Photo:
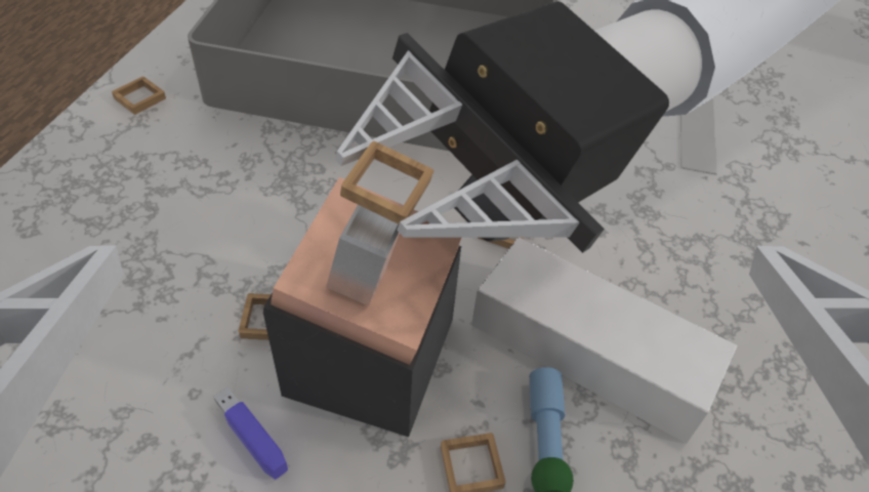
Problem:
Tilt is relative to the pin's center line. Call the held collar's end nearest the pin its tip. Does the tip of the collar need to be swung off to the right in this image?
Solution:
No.
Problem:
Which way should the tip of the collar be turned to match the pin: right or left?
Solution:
Left
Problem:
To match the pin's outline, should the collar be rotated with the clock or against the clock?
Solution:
against
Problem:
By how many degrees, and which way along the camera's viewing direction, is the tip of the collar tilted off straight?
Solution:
3° away from the camera
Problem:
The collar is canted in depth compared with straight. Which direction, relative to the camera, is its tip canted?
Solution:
Away from the camera
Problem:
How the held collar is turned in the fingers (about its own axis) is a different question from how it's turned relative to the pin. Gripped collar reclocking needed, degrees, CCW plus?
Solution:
-26°
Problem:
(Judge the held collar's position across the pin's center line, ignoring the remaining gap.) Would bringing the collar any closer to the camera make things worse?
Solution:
No
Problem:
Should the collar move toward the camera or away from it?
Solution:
toward
